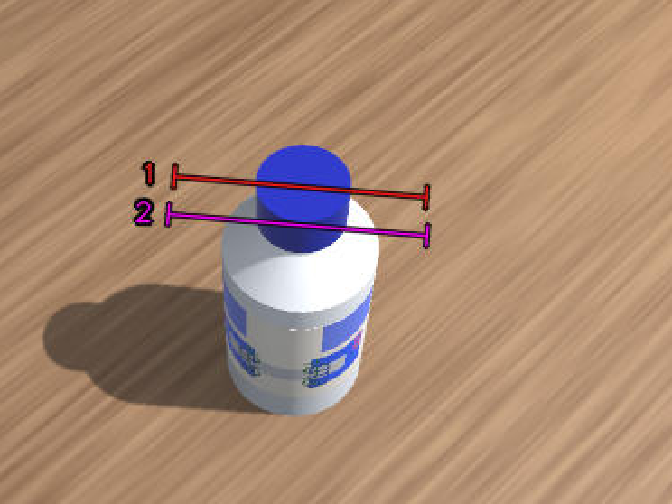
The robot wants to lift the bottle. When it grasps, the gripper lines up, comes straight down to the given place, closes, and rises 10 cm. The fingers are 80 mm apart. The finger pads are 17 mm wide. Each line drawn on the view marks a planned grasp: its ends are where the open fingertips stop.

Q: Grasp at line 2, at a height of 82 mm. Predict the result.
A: It's held firmly, and lifts cleanly.
